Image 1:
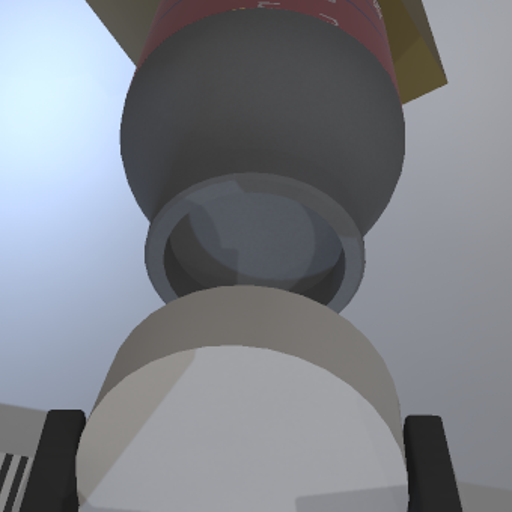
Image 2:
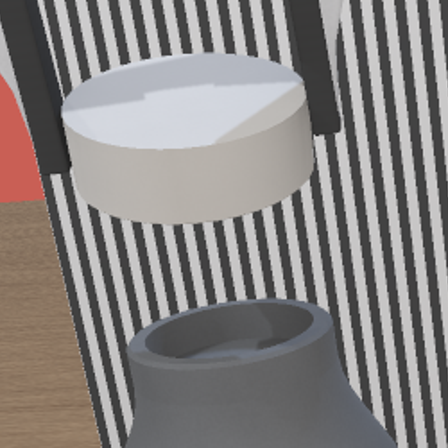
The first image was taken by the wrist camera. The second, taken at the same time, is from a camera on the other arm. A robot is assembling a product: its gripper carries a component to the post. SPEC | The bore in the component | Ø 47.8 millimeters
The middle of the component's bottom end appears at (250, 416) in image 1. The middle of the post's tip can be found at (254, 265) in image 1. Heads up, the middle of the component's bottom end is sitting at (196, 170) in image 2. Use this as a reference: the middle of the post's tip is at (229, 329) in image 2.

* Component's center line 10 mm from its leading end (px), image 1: (244, 458)
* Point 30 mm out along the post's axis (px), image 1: (246, 382)
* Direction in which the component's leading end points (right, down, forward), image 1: [0.07, -0.27, 0.96]
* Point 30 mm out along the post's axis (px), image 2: (206, 200)
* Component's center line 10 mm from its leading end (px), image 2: (190, 127)
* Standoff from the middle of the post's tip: 36 mm
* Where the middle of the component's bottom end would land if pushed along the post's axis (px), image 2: (225, 328)
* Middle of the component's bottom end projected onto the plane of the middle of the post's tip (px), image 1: (259, 268)
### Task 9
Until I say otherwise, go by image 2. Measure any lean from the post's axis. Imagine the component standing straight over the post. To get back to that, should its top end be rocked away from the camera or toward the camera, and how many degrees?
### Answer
Away from the camera, 13.3 degrees.
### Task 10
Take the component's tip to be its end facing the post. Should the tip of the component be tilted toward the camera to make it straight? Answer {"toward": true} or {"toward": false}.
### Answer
{"toward": true}
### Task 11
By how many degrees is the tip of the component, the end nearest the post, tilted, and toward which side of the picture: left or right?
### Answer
1.5° to the left
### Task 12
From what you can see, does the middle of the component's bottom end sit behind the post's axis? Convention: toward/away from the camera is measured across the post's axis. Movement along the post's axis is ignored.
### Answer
Yes
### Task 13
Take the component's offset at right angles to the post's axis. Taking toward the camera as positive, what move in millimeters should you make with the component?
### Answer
1 mm
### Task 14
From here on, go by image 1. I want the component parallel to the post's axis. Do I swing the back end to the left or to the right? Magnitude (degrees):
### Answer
3.5 degrees right
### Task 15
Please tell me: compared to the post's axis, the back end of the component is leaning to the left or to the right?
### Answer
Left
